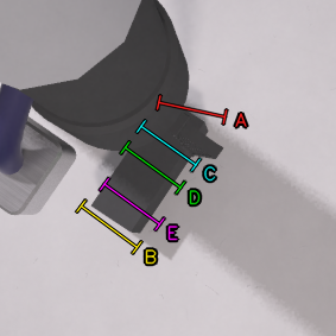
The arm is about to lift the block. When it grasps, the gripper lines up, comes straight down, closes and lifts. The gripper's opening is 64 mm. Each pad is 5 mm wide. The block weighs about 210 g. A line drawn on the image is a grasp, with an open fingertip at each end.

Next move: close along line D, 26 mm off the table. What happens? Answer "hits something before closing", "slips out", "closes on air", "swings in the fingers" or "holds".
holds
